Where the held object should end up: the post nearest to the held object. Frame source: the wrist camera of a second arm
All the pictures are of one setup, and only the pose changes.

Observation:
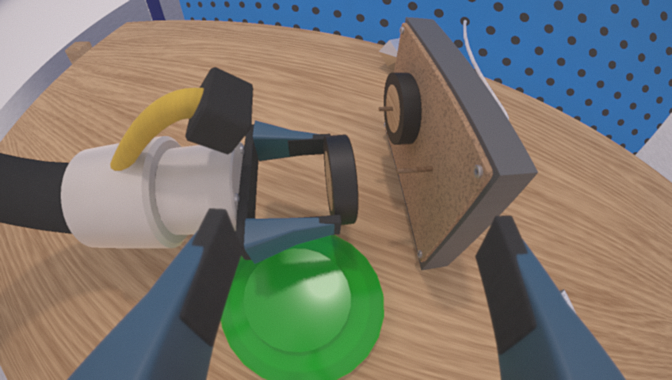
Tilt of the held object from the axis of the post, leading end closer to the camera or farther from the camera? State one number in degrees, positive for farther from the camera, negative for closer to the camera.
2

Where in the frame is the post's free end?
(397, 171)

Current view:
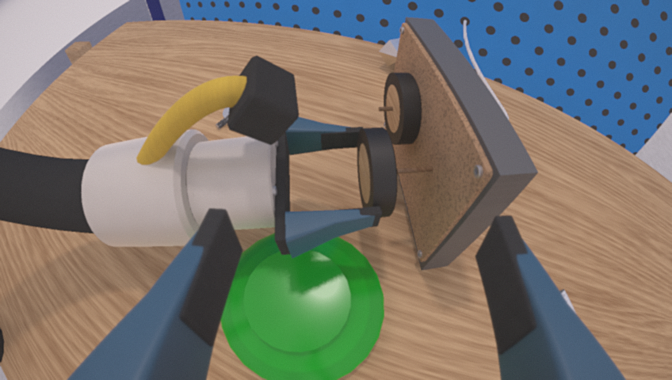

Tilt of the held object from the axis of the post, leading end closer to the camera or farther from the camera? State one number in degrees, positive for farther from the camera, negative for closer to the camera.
0

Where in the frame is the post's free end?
(397, 171)

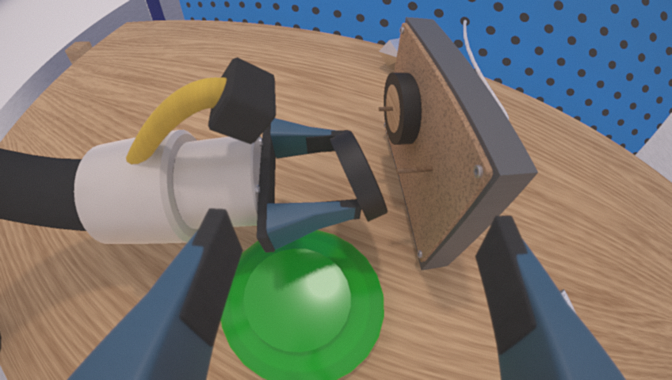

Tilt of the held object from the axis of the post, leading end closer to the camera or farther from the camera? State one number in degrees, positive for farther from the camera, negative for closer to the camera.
-7

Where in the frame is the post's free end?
(397, 171)
